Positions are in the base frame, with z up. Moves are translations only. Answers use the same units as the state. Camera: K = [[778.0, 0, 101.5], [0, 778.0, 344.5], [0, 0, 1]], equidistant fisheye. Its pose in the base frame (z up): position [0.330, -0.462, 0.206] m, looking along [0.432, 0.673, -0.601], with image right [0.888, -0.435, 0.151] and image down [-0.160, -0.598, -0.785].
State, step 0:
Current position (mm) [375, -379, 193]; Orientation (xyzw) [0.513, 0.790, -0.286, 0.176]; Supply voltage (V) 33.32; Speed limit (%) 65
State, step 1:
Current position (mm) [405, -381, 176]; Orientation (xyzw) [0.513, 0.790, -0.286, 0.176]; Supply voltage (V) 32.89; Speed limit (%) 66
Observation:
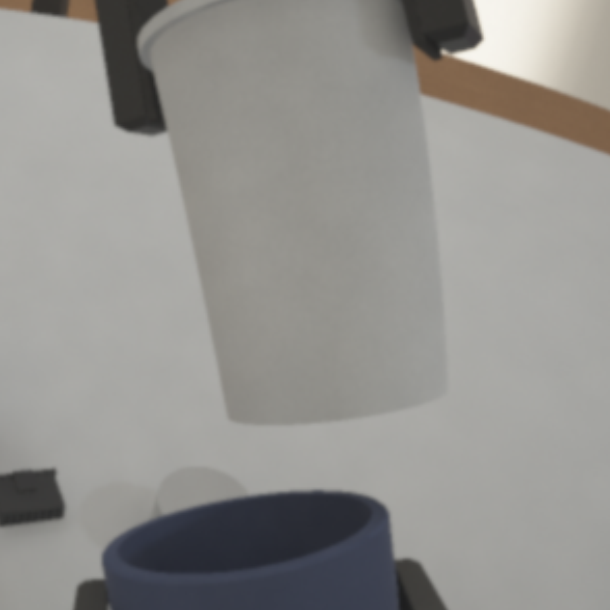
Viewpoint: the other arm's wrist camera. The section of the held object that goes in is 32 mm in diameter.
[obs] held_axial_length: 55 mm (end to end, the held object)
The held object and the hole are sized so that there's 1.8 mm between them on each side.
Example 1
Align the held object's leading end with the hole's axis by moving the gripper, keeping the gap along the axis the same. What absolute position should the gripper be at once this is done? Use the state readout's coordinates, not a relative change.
[388, -378, 173]

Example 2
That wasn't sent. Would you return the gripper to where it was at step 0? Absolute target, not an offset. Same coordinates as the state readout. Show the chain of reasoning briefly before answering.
Now at [405, -381, 176]
Move by [-30, 2, 17]
x: 405 - 30 = 375
y: -381 + 2 = -379
z: 176 + 17 = 193
=> [375, -379, 193]
